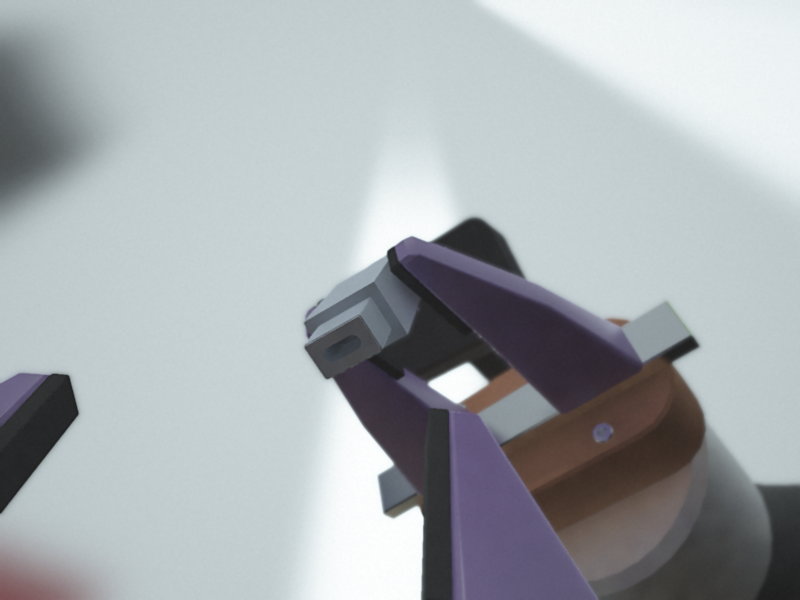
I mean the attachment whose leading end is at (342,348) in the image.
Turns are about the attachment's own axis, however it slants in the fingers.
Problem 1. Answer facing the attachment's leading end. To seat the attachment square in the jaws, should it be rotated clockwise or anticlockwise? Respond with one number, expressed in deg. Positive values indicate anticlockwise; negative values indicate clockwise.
6.2
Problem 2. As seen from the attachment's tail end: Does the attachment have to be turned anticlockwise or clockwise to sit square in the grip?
Clockwise
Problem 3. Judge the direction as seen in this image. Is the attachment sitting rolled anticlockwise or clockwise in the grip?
Clockwise
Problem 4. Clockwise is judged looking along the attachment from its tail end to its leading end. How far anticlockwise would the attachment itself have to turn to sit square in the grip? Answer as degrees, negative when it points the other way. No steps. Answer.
-6.2
